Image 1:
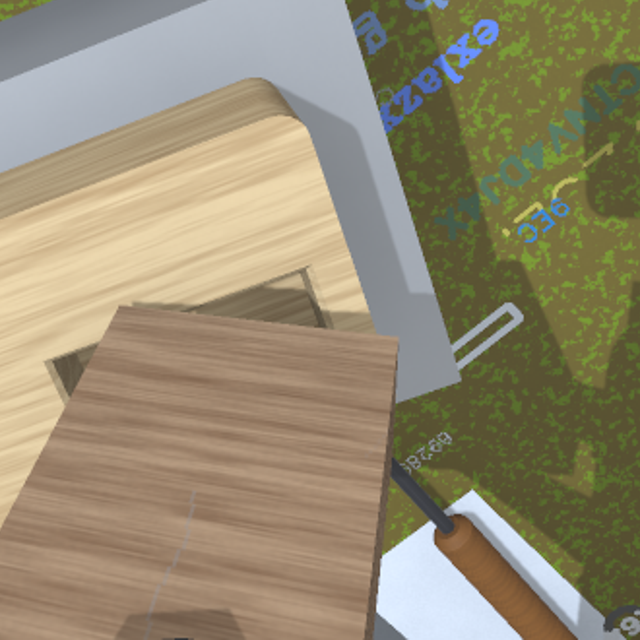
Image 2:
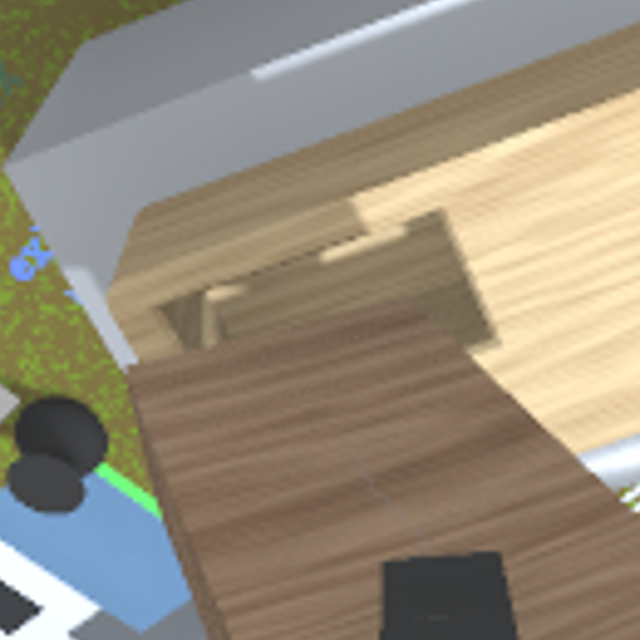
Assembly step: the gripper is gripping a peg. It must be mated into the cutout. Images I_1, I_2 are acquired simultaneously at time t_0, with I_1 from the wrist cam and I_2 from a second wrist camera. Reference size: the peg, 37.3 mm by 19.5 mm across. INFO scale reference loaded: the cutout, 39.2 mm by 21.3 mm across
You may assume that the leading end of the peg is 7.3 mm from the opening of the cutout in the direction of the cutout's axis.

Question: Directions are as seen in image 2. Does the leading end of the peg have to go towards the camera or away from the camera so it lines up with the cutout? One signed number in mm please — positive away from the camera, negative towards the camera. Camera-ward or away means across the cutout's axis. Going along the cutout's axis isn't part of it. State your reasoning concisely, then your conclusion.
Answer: Image 2: tip at (277, 394), cutout at (327, 328)
Image 1: tip at (256, 372), cutout at (202, 378)
Let g be the gap along the axis, d the offset away from image 2's camera, and s the offset to the right in image 2
s ≈ -5.8 mm
In image 2 it looks 8.8 mm out along the axis: 0.56 g + 0.83 d + 0.03 s = 8.8
In image 1 it looks 0.8 mm out along the axis: 0.54 g - 0.8 d - 0.28 s = 0.8
Solving: g = 7.2 mm, d = 5.9 mm
So: -5.9
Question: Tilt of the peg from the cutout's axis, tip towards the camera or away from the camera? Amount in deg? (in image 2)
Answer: 11 degrees away
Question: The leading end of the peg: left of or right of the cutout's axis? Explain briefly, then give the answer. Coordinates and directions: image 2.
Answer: Tip at (277, 394), cutout at (327, 328)
Gap along the axis ≈ 7.3 mm
Pushed straight in, it lands at (281, 361)
Its miss has a component of 43.6 px left
Scale that way ≈ 7.56 px/mm
Offset = 43.6 / 7.56 = 5.8 mm
So: left
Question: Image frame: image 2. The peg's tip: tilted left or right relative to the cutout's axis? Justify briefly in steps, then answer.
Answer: Tip at (277, 394)
30 mm back along its center line: (357, 517)
If it were straight, that would be at (262, 558)
The difference has a component of 92.7 px right
At about 9.39 px/mm, that's 92.7 / 9.39 = 9.9 mm
Its tail end leans asin(9.9 / 30) = 19° that way, so its tip points left
So: left
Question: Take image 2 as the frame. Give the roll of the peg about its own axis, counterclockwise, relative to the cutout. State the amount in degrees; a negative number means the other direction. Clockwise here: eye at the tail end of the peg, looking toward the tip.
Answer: -17
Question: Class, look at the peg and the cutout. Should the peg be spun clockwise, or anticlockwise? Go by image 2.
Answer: anticlockwise
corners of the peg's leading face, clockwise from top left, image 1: (131, 308), (389, 337), (384, 439), (140, 403)
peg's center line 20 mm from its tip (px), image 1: (225, 475)
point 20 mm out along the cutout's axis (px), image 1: (222, 462)
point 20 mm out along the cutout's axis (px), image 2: (323, 423)
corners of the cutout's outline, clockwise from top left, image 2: (158, 310), (438, 213), (494, 342), (228, 428)
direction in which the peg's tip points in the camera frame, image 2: [-0.37, -0.18, 0.91]
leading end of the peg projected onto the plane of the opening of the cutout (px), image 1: (247, 346)
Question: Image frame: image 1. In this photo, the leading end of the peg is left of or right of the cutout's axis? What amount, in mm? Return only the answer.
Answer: 7.5 mm right
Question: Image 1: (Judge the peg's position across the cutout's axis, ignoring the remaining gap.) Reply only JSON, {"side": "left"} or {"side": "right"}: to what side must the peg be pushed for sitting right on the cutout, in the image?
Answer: {"side": "left"}
